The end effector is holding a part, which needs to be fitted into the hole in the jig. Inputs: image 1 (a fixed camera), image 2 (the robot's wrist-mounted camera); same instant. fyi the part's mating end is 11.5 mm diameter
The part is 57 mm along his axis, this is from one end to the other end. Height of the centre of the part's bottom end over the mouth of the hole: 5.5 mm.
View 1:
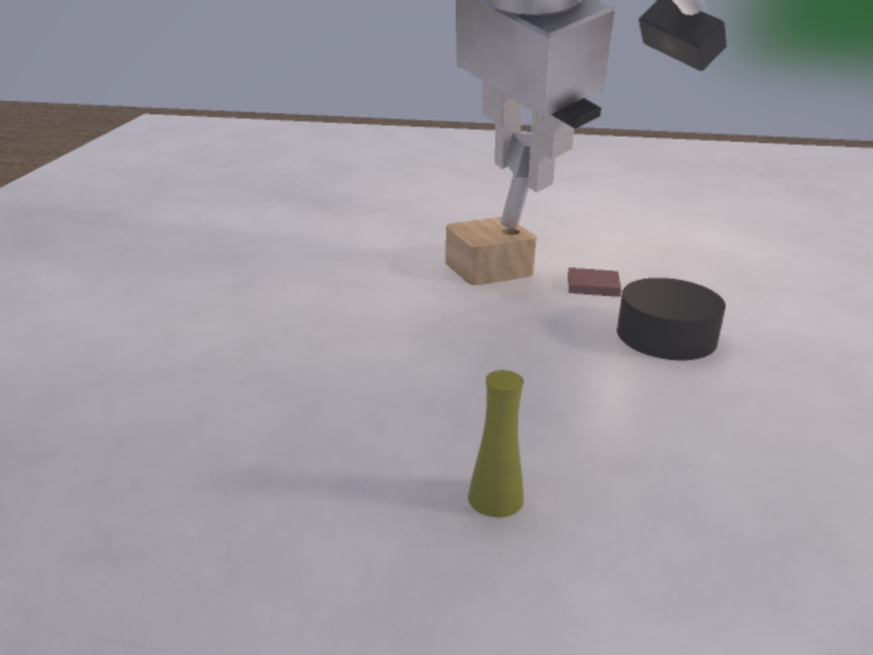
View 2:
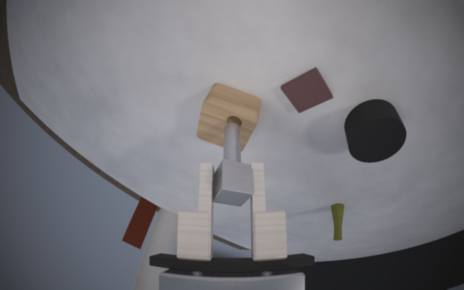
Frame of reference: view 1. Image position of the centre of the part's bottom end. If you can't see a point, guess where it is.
[509, 223]
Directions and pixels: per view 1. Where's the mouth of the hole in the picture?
[510, 231]
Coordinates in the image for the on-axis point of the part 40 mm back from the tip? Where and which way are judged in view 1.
[525, 165]
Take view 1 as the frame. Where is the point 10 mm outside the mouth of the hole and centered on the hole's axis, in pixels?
[511, 216]
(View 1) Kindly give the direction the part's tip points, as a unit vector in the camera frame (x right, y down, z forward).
[-0.19, 0.78, 0.59]
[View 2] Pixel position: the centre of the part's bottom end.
[232, 128]
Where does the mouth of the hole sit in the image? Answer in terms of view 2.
[234, 121]
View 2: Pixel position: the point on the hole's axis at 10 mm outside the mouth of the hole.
[231, 131]
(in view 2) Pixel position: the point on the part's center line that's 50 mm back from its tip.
[232, 188]
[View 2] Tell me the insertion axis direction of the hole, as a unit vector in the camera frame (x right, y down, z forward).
[0.23, -0.75, 0.62]
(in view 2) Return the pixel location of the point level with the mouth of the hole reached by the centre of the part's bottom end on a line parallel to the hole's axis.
[233, 123]
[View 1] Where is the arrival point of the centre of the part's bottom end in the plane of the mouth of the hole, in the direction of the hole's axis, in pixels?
[508, 232]
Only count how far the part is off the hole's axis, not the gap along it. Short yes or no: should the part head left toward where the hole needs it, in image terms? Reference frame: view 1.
No
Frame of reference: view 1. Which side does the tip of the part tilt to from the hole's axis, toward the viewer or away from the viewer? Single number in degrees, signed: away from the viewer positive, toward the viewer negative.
8.3
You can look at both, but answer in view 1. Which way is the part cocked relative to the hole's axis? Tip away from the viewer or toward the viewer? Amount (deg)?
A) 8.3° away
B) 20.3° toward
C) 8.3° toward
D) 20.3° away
A
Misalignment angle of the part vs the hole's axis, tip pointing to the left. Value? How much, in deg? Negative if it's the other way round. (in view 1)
10.5
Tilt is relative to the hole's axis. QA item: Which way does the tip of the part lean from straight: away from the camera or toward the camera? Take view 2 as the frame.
The tip leans 4.5° away from the camera.
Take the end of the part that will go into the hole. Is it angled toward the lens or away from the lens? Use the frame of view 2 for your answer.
Away from the lens
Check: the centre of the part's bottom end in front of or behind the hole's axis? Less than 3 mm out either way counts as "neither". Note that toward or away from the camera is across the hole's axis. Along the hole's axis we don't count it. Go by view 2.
neither
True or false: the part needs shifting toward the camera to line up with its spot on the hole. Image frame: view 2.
True
